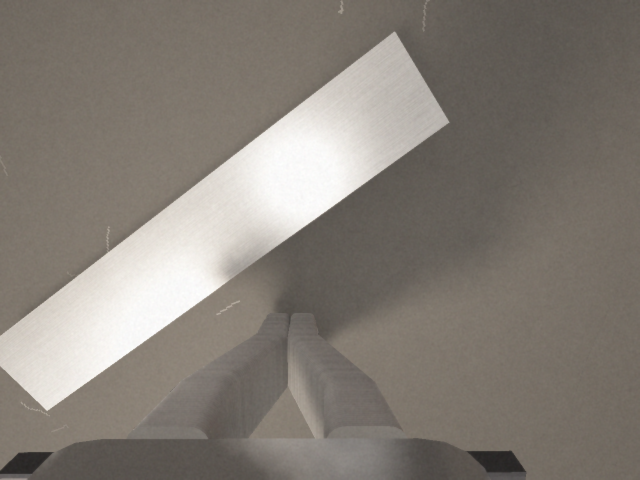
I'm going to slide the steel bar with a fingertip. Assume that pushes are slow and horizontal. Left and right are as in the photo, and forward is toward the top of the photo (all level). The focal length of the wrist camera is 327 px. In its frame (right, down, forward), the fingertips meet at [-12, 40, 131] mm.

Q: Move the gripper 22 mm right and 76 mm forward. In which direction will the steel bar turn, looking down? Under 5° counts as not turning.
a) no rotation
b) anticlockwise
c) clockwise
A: b

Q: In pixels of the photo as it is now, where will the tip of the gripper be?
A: [348, 141]
